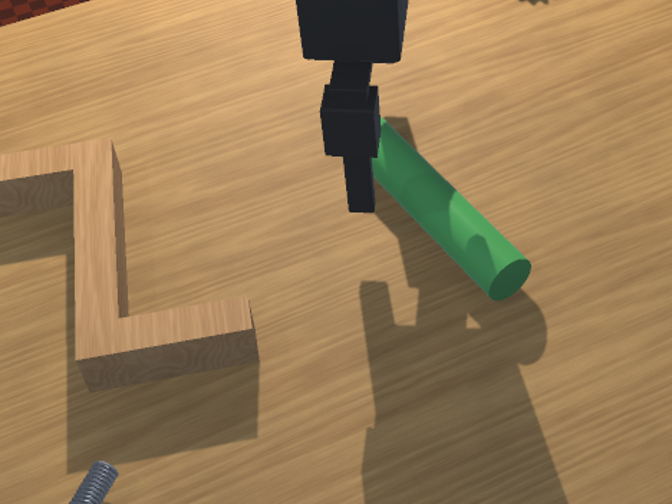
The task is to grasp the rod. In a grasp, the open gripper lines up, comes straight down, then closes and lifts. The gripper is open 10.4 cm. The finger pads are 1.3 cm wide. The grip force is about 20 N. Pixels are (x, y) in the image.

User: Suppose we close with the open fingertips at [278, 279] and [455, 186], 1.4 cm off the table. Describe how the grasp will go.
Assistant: It's held firmly, and lifts cleanly.
